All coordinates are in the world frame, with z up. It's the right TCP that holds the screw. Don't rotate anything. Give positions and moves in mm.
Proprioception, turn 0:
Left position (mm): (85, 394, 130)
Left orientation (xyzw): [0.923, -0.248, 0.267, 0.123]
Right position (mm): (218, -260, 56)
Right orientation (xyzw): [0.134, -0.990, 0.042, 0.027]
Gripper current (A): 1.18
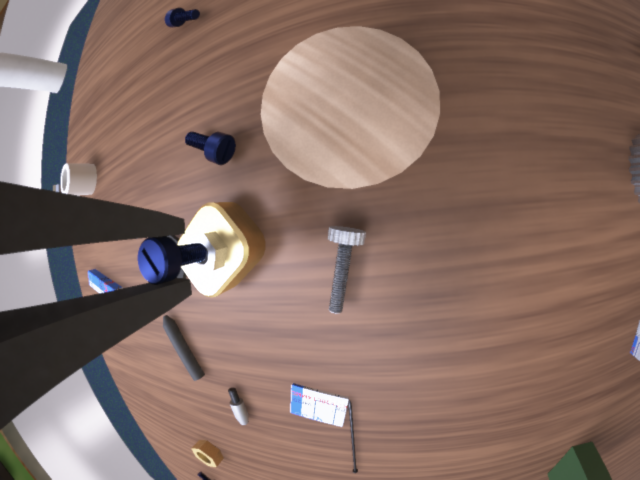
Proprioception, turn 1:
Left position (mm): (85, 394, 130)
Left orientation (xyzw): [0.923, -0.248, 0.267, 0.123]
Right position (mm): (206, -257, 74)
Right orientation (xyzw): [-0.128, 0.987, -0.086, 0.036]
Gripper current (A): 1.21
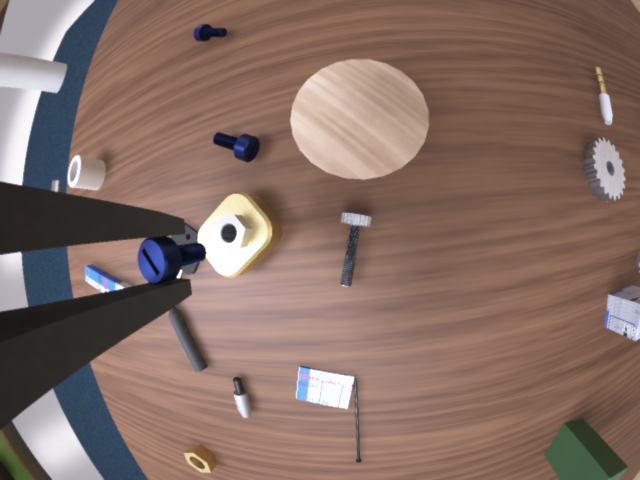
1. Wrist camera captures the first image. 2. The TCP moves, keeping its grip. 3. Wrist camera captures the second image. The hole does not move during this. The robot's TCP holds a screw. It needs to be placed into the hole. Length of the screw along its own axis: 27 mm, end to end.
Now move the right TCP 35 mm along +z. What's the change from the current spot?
(0, 0, 35)
